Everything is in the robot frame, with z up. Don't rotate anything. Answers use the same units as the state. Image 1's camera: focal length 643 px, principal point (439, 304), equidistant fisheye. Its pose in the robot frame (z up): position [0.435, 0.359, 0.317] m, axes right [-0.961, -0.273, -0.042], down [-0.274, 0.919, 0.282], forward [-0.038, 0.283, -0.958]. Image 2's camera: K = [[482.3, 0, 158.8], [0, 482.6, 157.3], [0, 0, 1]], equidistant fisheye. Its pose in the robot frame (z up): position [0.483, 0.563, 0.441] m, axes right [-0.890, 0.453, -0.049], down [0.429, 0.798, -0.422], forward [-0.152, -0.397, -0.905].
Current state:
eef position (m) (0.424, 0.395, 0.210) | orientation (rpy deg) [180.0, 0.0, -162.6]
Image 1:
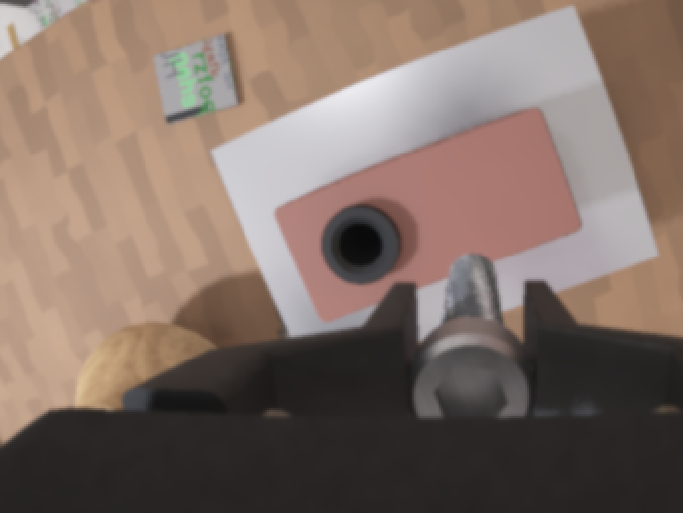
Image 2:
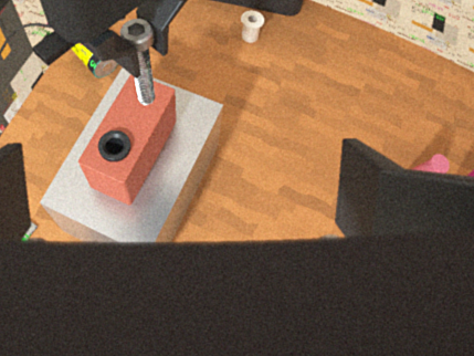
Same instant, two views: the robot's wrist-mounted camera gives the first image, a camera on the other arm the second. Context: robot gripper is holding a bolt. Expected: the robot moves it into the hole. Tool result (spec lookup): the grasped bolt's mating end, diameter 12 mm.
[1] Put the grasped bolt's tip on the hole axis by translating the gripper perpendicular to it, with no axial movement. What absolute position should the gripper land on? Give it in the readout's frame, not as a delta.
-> (0.456, 0.402, 0.210)
